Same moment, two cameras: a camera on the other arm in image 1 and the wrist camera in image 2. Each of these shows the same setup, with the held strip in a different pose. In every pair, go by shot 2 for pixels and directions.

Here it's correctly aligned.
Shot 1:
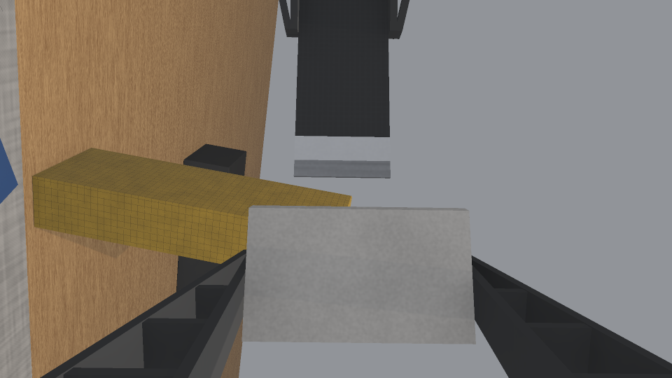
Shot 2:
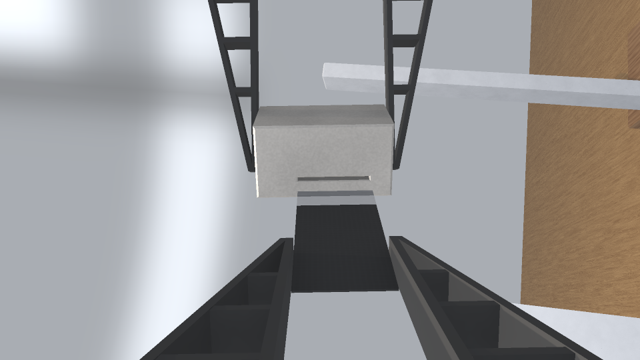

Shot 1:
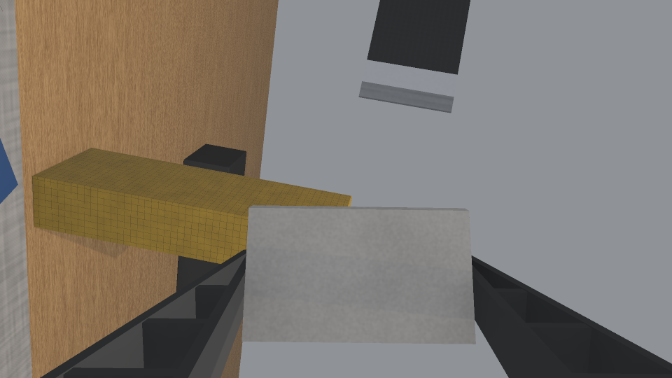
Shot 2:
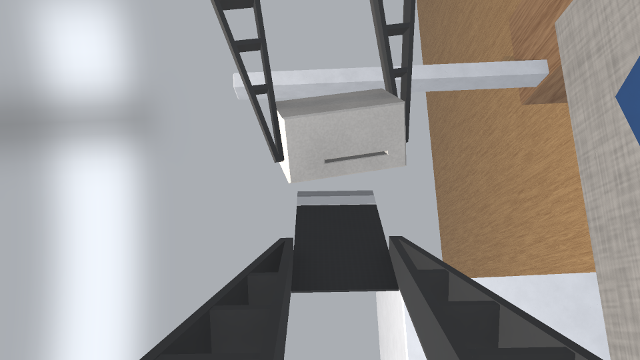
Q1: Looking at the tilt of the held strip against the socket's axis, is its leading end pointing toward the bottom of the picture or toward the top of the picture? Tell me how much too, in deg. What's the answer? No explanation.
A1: Up, 1°
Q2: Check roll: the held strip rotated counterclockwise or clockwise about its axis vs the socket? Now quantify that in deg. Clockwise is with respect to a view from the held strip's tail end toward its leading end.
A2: Clockwise, 4°
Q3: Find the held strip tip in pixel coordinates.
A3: (335, 192)
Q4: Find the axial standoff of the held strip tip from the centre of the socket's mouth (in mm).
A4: 29.6 mm

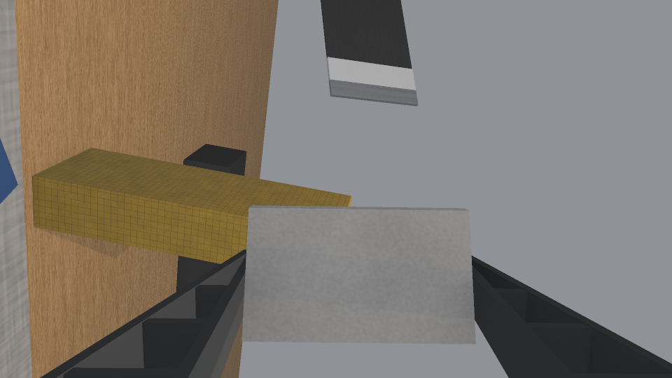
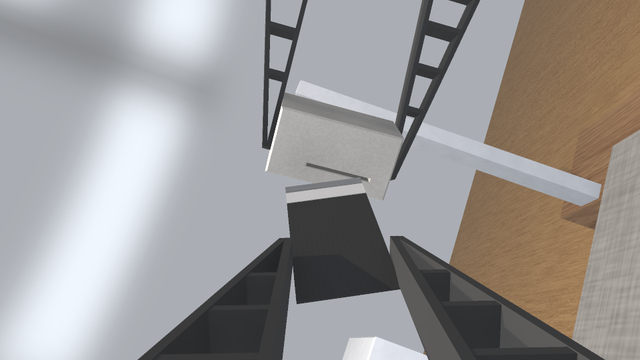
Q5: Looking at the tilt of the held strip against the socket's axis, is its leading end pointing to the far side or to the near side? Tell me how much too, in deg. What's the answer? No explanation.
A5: Near side, 7°
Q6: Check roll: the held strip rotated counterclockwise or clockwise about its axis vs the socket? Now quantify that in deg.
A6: Counterclockwise, 21°
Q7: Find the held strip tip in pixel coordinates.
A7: (322, 183)
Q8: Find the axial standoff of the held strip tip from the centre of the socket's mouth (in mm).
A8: 28.7 mm

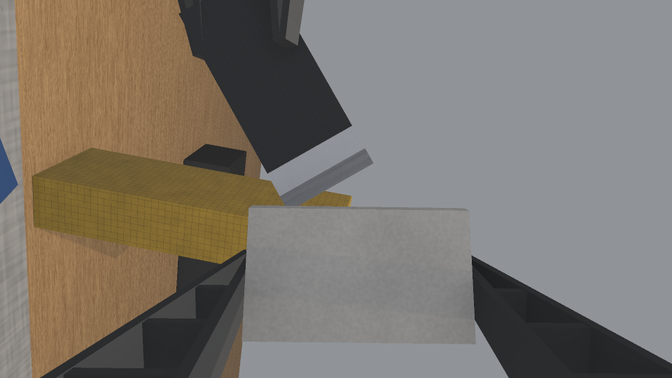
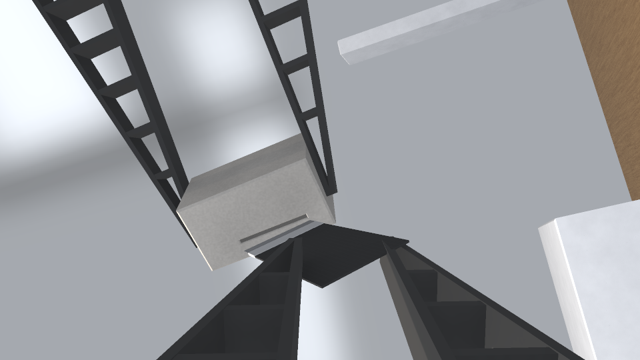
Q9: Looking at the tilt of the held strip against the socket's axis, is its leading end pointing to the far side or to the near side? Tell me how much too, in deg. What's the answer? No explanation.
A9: Far side, 25°
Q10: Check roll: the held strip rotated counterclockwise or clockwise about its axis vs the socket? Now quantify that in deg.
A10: Clockwise, 7°
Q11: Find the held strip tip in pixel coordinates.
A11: (278, 236)
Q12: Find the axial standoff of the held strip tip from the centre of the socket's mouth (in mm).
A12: 8.3 mm

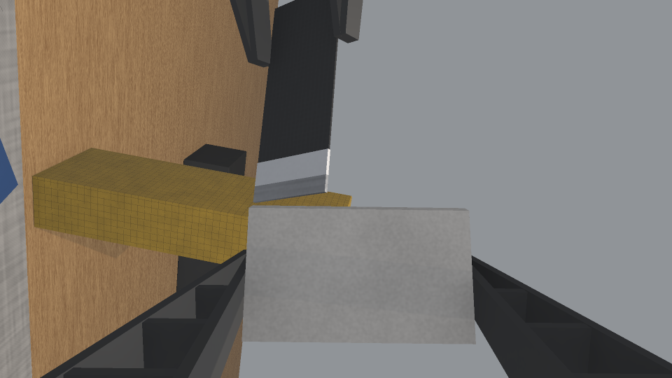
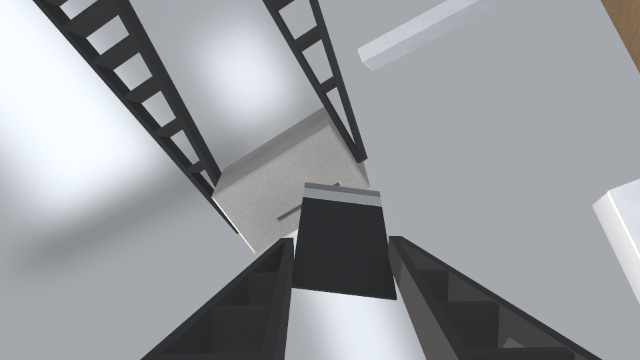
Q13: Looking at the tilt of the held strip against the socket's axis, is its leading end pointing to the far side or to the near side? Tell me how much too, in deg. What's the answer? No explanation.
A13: Near side, 2°
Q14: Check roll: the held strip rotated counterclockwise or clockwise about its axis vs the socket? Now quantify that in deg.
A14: Clockwise, 39°
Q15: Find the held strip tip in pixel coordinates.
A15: (342, 188)
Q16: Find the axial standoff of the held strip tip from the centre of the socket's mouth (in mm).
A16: 5.8 mm

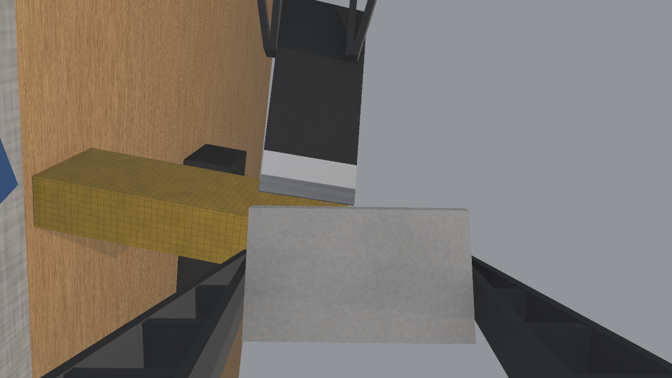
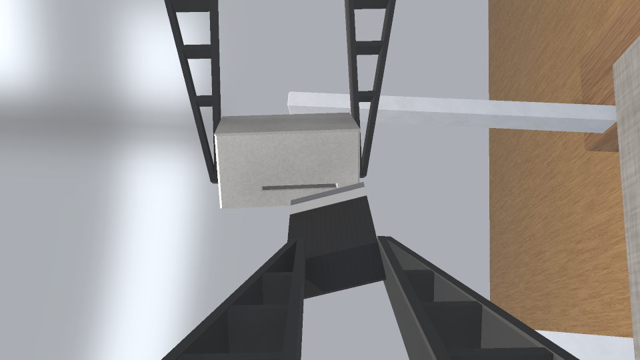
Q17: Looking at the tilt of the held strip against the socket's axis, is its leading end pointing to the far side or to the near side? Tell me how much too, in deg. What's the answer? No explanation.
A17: Near side, 2°
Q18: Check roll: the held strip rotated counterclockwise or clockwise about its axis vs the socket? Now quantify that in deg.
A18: Counterclockwise, 14°
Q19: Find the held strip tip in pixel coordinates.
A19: (327, 192)
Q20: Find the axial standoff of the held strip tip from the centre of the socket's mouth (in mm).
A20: 5.8 mm
